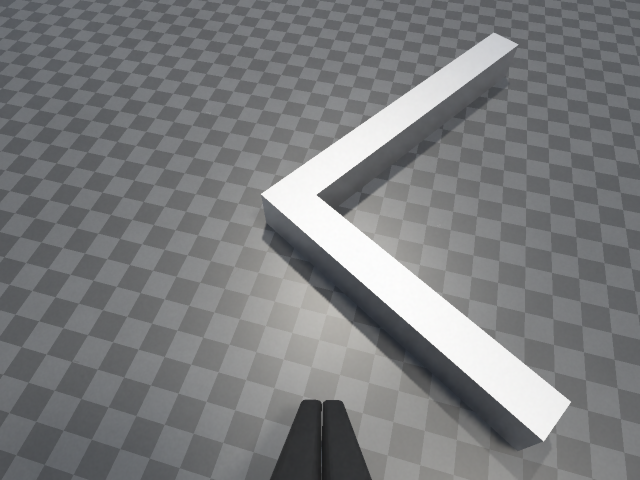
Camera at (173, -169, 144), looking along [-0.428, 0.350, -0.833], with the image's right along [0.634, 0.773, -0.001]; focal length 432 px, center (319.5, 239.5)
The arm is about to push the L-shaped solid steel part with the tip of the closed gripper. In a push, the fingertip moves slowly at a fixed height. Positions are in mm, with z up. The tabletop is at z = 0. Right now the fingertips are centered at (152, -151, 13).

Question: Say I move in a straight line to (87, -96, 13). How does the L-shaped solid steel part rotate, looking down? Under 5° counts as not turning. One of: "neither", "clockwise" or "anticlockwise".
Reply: clockwise
